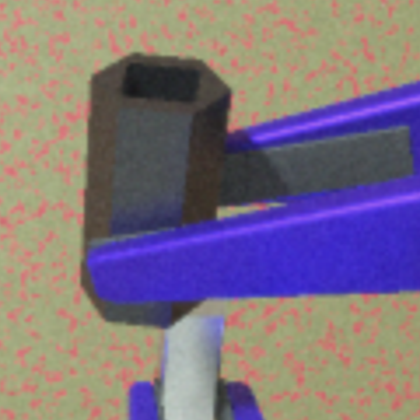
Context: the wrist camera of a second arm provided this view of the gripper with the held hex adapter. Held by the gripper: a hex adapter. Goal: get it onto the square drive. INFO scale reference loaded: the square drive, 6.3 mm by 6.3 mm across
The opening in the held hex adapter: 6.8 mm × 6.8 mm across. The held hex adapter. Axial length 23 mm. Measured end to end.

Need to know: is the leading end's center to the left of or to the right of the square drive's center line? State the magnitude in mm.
5.2 mm left
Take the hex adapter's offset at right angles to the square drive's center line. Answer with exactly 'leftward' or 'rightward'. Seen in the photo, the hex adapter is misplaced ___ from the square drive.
leftward
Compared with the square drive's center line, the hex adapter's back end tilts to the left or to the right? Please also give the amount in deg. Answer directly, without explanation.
1° right
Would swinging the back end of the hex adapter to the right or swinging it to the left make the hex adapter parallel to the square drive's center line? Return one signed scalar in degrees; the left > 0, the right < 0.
1
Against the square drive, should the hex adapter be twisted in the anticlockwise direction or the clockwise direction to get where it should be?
anticlockwise
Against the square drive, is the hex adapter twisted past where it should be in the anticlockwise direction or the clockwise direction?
clockwise
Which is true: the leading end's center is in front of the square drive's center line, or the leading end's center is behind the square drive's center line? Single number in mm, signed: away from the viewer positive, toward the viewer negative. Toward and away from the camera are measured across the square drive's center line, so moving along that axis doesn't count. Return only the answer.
-4.5
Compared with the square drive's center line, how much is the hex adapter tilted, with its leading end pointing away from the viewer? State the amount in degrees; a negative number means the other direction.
-1
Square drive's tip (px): (193, 298)
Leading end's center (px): (142, 295)
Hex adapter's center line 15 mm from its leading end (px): (154, 163)
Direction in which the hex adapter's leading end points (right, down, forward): [-0.03, 0.76, 0.65]
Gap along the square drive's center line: 3.2 mm
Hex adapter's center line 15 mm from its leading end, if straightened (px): (149, 164)
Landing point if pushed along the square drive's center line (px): (141, 320)
